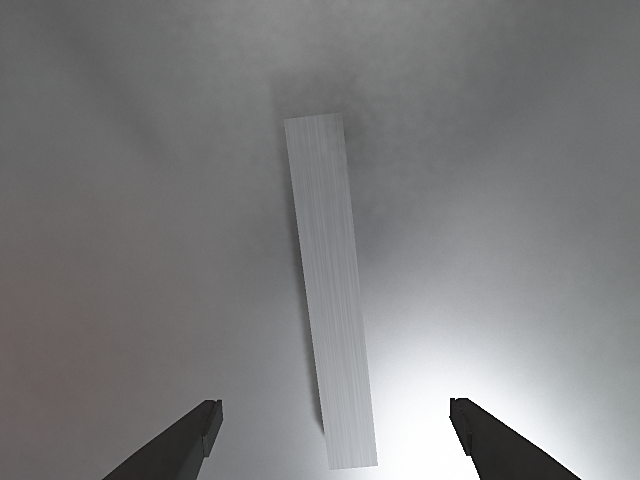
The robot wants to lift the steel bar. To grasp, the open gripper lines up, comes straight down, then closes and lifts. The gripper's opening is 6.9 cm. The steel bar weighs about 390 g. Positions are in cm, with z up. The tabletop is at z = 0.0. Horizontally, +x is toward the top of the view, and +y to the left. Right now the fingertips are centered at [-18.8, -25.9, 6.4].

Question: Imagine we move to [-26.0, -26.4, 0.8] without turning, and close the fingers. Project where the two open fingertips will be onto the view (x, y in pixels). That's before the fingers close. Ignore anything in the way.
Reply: [267, 477] and [417, 476]

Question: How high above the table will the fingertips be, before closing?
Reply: 0.8 cm

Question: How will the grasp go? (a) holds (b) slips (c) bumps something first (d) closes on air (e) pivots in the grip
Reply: d

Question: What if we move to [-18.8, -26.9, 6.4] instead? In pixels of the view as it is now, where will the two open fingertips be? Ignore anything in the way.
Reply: [252, 410] and [479, 408]

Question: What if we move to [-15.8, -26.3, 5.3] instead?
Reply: [236, 305] and [456, 301]
